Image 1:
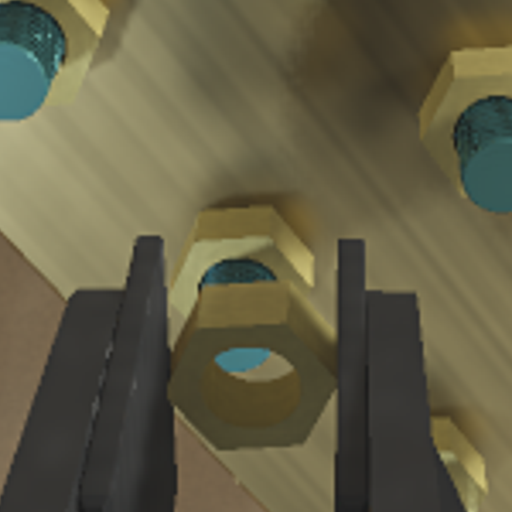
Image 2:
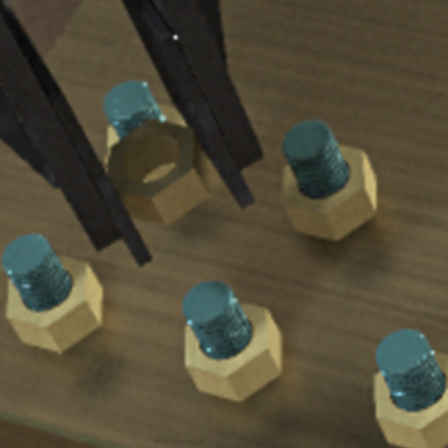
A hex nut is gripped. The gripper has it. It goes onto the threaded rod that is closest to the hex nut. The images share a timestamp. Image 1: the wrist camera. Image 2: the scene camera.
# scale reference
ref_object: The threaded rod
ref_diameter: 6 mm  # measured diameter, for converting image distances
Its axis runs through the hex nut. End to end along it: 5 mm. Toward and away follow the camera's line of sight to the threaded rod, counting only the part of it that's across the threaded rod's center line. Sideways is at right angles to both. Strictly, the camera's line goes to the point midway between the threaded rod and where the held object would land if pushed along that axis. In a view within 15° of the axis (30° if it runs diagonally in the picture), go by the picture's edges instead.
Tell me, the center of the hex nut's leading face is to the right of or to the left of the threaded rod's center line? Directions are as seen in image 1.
right
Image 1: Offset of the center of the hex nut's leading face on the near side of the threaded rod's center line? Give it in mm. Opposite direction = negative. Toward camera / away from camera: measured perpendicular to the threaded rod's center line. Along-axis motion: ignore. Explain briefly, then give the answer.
Image 1: leading end at (256, 341), threaded rod at (234, 340)
Image 2: leading end at (167, 187), threaded rod at (206, 300)
Let g be the gap along the axis, d the offset away from image 1's camera, and s the offset to the right in image 1
s ≈ 1.6 mm
In image 1 it looks -0.1 mm out along the axis: 0.55 g + 0.83 d - 0.01 s = -0.1
In image 2 it looks 12.5 mm out along the axis: 0.69 g - 0.72 d - 0.05 s = 12.5
Solving: g = 10.7 mm, d = -7.2 mm
Answer: 7.2
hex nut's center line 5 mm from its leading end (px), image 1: (251, 387)
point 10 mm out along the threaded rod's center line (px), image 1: (224, 421)
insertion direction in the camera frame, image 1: [-0.05, -0.53, 0.85]
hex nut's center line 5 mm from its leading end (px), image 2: (151, 158)
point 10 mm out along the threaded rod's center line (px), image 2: (175, 242)
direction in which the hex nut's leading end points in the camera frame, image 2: [0.27, 0.49, 0.83]
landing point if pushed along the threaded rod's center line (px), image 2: (200, 249)
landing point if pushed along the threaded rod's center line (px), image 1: (264, 258)
